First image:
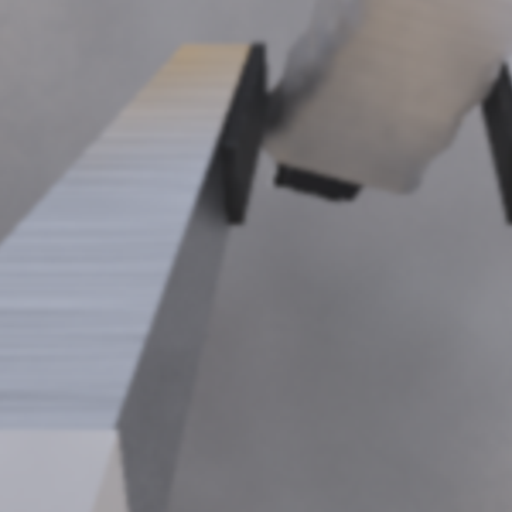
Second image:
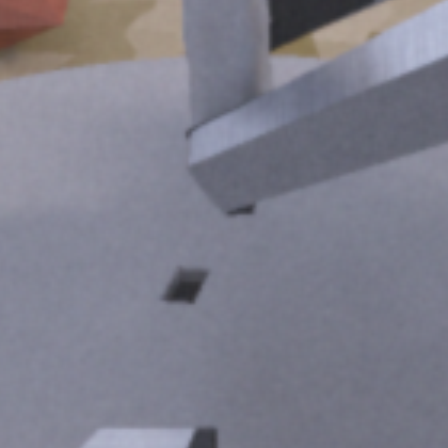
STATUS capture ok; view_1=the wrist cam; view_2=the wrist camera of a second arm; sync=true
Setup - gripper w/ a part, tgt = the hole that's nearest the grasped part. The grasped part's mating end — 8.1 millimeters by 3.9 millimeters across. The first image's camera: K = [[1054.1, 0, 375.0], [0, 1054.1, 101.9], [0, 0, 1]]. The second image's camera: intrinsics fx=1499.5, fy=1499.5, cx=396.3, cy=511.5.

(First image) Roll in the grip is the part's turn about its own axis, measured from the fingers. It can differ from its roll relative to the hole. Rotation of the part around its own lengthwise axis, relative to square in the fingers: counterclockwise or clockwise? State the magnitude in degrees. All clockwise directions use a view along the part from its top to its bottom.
Clockwise, 1°
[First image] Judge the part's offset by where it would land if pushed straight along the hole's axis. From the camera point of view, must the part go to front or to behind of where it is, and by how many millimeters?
To behind, 9.0 mm
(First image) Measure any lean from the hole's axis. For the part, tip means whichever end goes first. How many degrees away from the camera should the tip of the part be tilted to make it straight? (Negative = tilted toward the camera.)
3°
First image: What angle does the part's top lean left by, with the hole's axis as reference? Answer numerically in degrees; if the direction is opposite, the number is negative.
-13
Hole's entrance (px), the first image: (309, 177)
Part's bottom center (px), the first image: (318, 180)
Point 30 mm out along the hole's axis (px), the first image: (344, 10)
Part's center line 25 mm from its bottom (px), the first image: (409, 33)
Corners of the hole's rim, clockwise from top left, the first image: (280, 155), (347, 172), (339, 201), (270, 183)
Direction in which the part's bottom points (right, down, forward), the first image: [-0.38, 0.61, 0.70]
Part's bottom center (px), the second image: (242, 207)
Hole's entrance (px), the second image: (185, 284)
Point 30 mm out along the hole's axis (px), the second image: (161, 85)
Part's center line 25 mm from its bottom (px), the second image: (226, 18)
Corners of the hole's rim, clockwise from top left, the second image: (178, 267), (209, 269), (193, 302), (161, 299)
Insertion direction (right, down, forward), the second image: [0.01, 0.76, 0.65]
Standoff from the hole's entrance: 12.1 mm
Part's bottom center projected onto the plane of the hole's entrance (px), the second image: (249, 283)
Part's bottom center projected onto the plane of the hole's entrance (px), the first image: (305, 238)
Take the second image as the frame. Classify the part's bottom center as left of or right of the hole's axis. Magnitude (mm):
Right, 9.0 mm
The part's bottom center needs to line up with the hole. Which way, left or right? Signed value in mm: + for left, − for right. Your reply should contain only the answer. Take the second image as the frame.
9.0
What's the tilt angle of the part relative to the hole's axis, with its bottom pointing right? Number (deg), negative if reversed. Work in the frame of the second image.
-1
